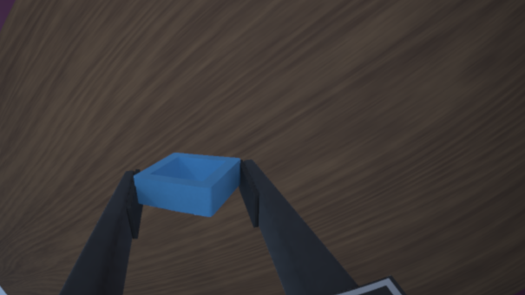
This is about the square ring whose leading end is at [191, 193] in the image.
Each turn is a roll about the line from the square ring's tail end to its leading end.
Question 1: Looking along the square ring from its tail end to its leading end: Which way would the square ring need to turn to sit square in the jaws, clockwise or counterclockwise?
Counterclockwise
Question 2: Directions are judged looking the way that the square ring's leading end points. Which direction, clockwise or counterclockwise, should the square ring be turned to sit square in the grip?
Counterclockwise
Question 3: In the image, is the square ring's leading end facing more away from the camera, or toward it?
Away
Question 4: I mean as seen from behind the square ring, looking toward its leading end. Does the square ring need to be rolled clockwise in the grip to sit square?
No
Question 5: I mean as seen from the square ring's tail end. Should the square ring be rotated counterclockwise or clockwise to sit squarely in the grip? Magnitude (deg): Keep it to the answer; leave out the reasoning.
Counterclockwise, 29°
